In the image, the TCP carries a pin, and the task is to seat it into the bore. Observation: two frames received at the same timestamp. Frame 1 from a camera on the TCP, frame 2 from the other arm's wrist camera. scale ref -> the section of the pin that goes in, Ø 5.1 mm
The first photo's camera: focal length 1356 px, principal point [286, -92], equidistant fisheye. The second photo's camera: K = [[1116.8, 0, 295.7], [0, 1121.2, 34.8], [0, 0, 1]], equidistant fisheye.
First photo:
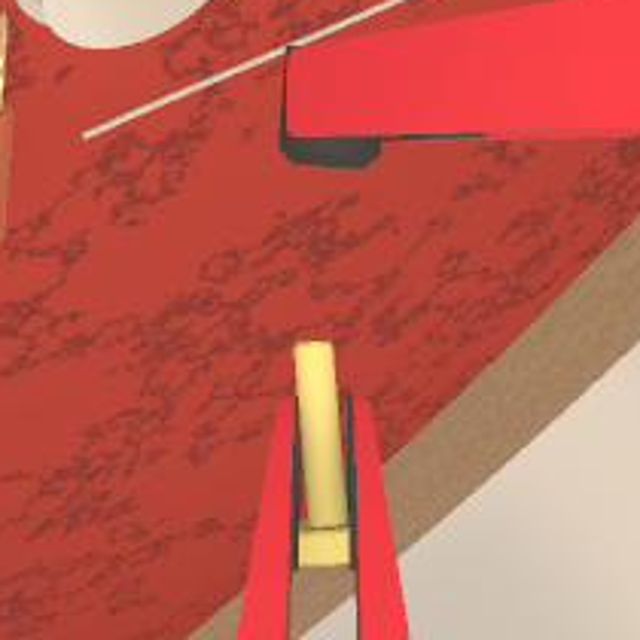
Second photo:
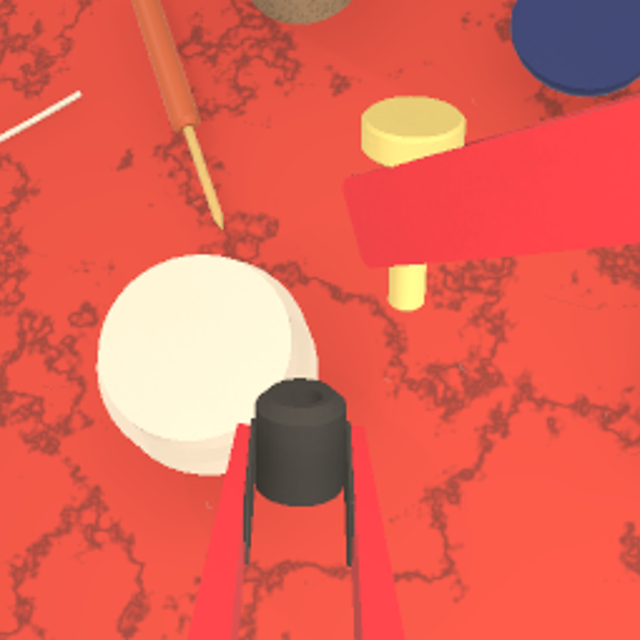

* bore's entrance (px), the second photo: [305, 396]
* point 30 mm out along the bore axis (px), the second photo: [309, 218]
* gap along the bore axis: 23 mm
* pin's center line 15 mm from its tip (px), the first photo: [322, 453]

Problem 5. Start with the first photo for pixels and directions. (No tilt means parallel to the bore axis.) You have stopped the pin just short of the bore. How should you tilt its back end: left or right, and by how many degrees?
Left, 9.1°

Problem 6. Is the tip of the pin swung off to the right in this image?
No.
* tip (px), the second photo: [406, 303]

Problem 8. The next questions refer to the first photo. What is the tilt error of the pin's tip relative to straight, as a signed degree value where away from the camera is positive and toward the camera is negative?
+9.0°

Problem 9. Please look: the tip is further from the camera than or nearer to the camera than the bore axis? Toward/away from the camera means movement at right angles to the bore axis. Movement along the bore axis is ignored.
nearer
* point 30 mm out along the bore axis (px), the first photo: [315, 367]
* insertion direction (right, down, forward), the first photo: [0.07, -0.99, 0.15]
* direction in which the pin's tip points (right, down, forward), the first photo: [-0.08, -0.95, 0.30]
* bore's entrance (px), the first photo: [330, 166]
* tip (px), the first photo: [312, 341]
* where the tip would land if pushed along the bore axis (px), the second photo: [398, 443]
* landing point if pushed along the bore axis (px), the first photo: [325, 171]
